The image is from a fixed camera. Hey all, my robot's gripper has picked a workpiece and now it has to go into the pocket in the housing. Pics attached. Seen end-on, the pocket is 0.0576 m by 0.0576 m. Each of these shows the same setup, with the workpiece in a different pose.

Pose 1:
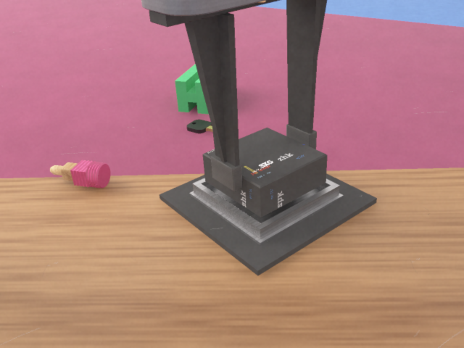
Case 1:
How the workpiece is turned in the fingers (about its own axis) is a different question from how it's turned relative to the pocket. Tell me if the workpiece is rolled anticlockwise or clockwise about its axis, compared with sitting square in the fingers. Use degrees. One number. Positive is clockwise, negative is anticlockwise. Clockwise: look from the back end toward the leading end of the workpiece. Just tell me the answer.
0
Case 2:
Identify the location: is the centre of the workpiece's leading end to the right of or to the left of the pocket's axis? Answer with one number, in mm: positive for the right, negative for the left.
0.0
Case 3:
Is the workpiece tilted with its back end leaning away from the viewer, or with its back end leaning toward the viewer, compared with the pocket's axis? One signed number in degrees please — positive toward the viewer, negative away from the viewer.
0
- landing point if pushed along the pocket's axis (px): x=264, y=184

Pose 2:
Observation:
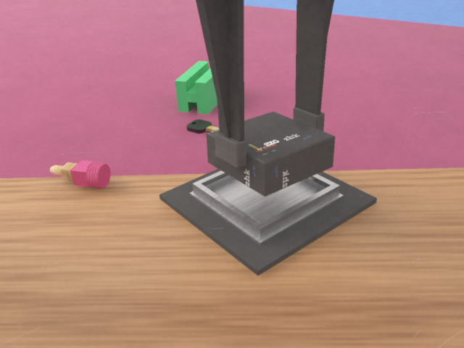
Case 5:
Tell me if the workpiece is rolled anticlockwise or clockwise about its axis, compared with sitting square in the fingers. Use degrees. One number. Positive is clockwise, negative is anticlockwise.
0
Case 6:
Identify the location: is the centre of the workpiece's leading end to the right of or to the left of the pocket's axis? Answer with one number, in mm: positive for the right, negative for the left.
+3.3
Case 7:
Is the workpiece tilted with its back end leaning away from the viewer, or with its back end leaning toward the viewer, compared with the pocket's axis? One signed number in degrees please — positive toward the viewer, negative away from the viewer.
-3
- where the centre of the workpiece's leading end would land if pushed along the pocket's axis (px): x=269, y=187
